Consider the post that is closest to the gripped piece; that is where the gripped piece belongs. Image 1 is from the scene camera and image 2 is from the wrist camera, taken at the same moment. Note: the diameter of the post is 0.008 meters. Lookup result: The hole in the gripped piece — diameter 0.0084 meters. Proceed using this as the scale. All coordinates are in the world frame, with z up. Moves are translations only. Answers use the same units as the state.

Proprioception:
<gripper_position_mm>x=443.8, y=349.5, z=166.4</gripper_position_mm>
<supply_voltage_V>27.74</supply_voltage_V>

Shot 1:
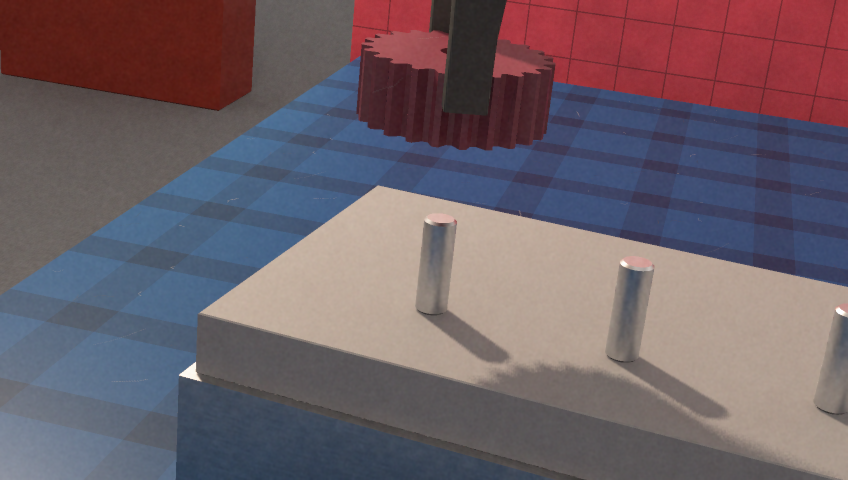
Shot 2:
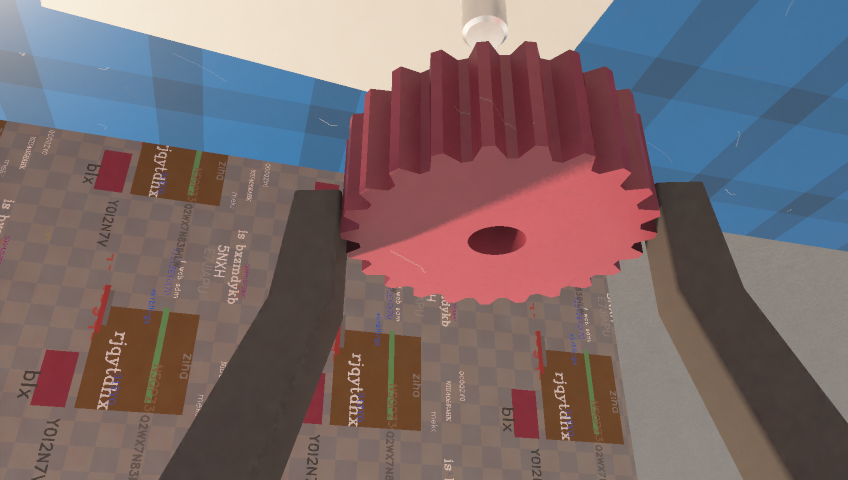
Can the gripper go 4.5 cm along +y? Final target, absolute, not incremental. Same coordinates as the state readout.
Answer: x=443.8, y=394.5, z=166.4
